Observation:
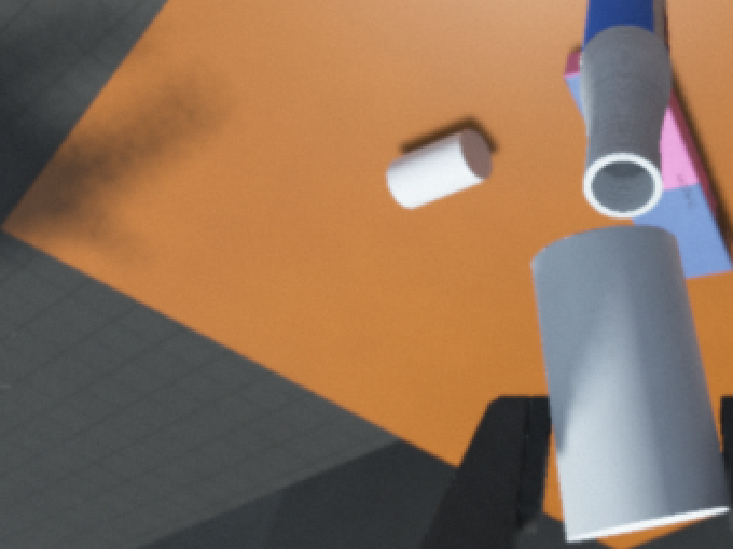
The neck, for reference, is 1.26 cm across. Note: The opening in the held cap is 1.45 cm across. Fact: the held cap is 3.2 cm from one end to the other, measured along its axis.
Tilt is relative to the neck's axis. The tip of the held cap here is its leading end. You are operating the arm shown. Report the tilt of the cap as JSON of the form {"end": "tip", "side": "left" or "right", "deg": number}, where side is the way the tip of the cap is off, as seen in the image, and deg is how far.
{"end": "tip", "side": "left", "deg": 11}
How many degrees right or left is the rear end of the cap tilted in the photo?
11° right.
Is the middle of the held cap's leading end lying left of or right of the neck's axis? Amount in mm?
left, 2.3 mm
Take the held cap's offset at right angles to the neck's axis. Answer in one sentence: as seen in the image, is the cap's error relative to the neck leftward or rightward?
Its error is leftward.
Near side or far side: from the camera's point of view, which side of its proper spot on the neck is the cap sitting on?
Near side
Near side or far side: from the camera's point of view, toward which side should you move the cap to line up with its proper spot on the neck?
Far side
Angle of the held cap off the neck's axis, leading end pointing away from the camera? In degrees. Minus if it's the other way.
-31
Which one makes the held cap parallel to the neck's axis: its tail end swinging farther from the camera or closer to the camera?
closer
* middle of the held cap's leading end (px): (604, 252)
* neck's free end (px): (623, 187)
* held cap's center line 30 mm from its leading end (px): (647, 505)
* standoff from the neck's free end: 28.2 mm
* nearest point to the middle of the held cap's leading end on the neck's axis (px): (620, 311)
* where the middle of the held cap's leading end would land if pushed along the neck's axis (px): (610, 133)
